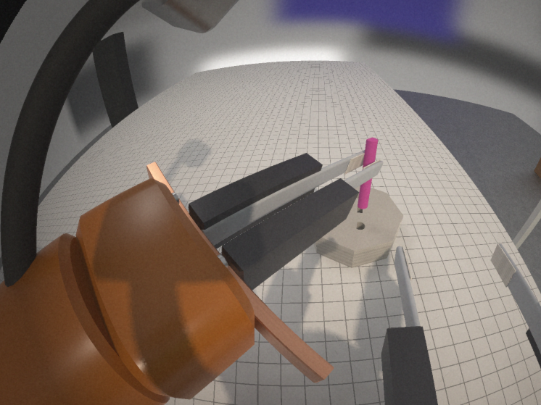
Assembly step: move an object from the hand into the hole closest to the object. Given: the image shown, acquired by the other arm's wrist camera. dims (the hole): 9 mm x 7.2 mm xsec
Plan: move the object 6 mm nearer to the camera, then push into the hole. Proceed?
Not yet. Swing the object's top 6.8° nearer to the camera, pivoting on its leading end. Roll it 34.6° anticlockwise, as seen from its top. Then make that move, and slide it straight in.
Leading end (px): [362, 206]
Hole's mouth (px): [359, 225]
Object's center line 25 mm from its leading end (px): [366, 179]
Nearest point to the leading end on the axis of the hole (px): [362, 210]
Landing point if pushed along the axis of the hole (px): [360, 221]
